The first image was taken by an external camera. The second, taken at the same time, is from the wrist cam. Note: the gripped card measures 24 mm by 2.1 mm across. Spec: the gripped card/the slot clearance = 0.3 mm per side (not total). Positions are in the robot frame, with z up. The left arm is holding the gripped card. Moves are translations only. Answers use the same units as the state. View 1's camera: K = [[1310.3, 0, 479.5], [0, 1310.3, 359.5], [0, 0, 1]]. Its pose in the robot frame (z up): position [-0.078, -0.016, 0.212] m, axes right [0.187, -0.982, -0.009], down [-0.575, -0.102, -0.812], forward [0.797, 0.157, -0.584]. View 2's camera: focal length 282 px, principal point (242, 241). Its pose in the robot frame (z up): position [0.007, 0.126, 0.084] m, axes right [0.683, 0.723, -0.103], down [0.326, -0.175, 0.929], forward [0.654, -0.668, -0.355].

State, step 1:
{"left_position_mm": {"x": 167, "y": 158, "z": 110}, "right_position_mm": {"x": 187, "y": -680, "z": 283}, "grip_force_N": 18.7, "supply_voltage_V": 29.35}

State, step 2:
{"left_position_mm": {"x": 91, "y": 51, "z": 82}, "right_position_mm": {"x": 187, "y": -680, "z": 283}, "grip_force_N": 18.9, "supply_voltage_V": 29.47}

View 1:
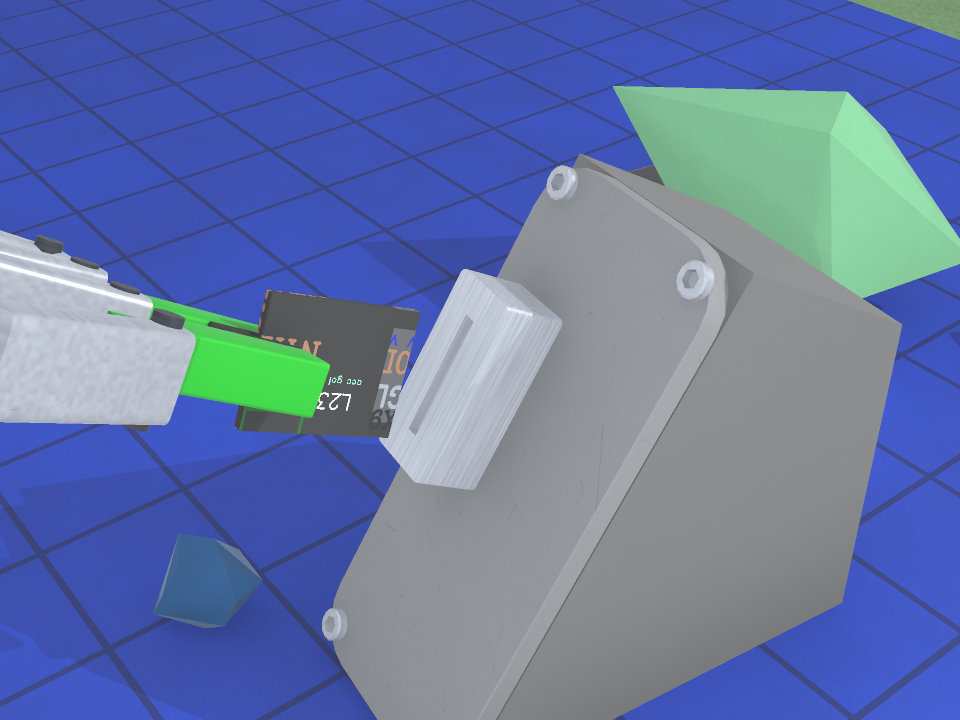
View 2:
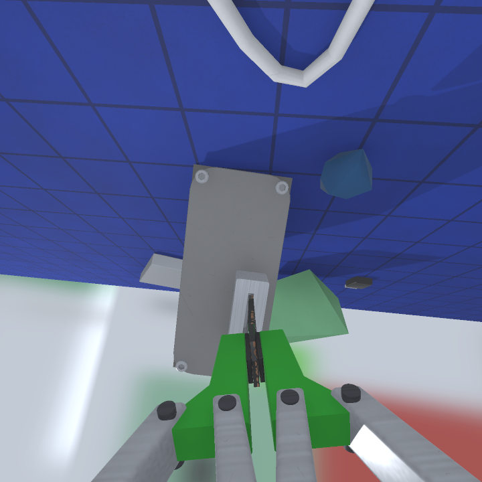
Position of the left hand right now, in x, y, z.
{"x": 91, "y": 51, "z": 82}
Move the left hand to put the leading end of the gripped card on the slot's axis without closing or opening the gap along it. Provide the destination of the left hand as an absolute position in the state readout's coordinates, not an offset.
{"x": 90, "y": 49, "z": 84}
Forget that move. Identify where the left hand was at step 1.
{"x": 167, "y": 158, "z": 110}
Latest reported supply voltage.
29.47 V
